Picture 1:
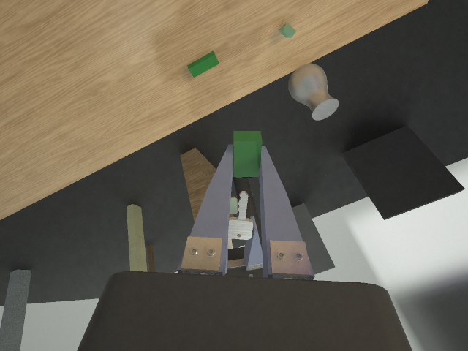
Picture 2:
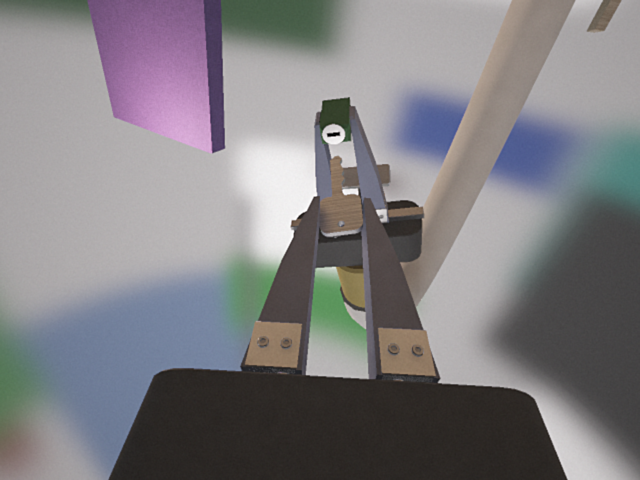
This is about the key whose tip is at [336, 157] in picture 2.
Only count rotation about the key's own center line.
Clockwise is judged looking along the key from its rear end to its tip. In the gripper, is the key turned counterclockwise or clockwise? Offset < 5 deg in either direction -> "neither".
counterclockwise
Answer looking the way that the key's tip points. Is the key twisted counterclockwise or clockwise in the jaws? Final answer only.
counterclockwise
